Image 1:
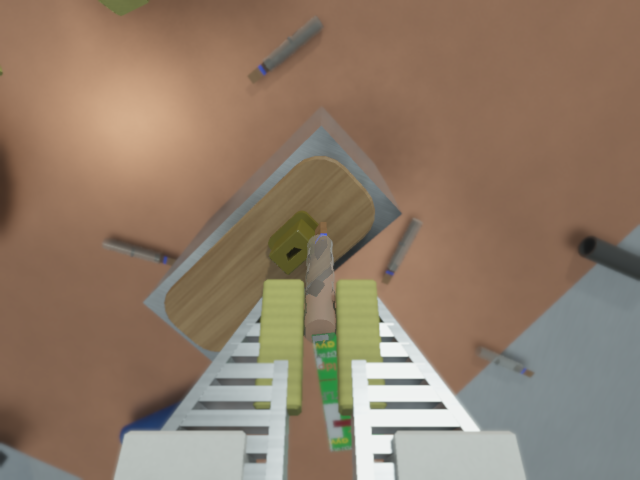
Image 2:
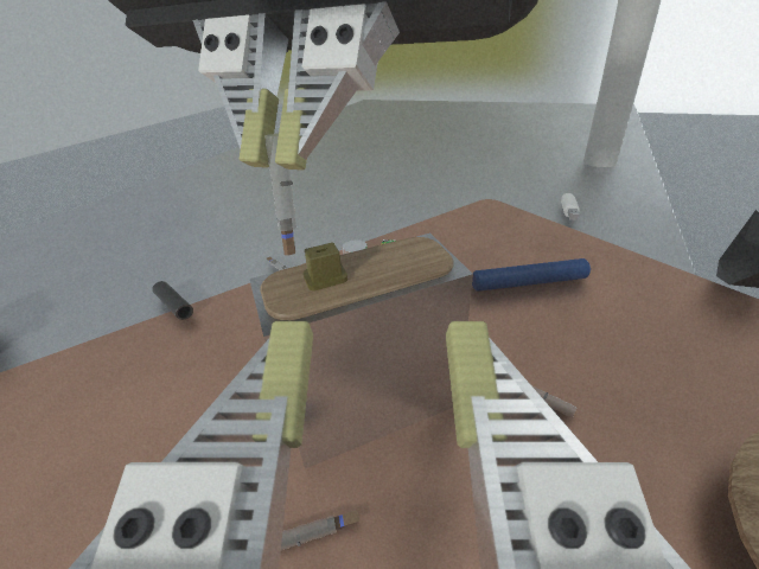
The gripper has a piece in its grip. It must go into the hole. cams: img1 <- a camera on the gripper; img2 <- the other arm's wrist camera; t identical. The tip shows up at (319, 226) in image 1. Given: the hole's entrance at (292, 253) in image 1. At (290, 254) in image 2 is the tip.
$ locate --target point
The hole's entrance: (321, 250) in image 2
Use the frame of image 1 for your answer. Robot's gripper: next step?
Tilt the piece's back end 6 deg left and 9 deg closer to the camera, pivoting on its tip. Roll it 15 deg clockwise, as seen from its back end. Shift the piece 5 mm left and 10 mm farther from the camera. Then slide it straight in.
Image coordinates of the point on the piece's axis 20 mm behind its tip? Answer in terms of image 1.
(319, 268)
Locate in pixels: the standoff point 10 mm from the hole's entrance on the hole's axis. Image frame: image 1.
(287, 267)
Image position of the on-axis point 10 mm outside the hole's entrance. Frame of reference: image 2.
(318, 226)
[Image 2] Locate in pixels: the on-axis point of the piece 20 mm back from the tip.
(283, 199)
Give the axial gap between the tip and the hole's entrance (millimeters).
2
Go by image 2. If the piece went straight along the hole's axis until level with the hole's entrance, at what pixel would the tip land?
(291, 258)
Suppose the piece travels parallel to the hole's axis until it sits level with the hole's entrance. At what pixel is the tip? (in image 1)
(320, 224)
